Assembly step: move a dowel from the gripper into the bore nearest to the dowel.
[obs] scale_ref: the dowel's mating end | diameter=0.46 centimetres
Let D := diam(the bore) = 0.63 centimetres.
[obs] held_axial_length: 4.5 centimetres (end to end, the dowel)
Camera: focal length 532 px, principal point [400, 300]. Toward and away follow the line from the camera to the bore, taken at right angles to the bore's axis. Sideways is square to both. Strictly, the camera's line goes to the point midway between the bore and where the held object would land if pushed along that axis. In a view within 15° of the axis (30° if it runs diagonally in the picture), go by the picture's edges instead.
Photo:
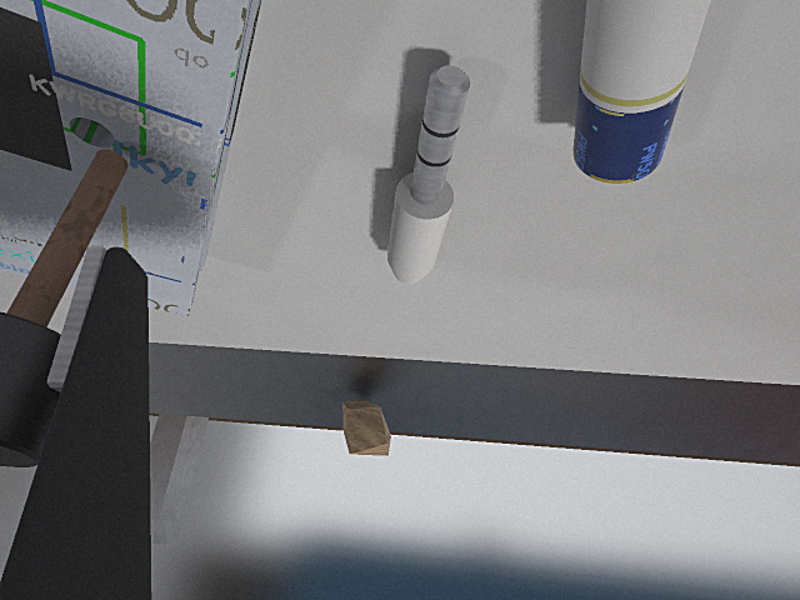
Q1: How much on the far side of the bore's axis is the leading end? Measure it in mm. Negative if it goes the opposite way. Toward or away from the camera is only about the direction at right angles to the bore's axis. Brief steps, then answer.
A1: Leading end at [112, 160], bore at [92, 133]
Gap along the axis ≈ 2.8 mm
Pushed straight in, it lands at [118, 146]
Its miss has a component of 1.0 px farther from the camera
Scale that way ≈ 3.58 px/mm
Offset = 1.0 / 3.58 = 0.3 mm
Answer: +0.3
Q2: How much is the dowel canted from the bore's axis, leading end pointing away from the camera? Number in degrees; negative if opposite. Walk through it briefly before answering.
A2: Leading end at [112, 160]
30 mm back along its center line: [20, 332]
If it were straight, that would be at [34, 341]
The difference has a component of 4.6 px closer to the camera
At about 2.07 px/mm, that's 4.6 / 2.07 = 2.2 mm
Its tail end leans asin(2.2 / 30) = 4° that way, so its leading end points farther from the camera
Answer: +4
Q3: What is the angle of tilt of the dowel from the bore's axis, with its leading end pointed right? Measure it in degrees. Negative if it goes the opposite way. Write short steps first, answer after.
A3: Leading end at [112, 160]
30 mm back along its center line: [20, 332]
If it were straight, that would be at [34, 341]
The difference has a component of 16.6 px left
At about 9.35 px/mm, that's 16.6 / 9.35 = 1.8 mm
Its tail end leans asin(1.8 / 30) = 3° that way, so its leading end points right
Answer: +3
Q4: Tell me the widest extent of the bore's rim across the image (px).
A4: 50 px
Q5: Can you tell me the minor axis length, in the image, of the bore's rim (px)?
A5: 23 px
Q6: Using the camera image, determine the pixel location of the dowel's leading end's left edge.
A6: [97, 152]
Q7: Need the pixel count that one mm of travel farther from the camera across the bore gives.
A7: 3.6
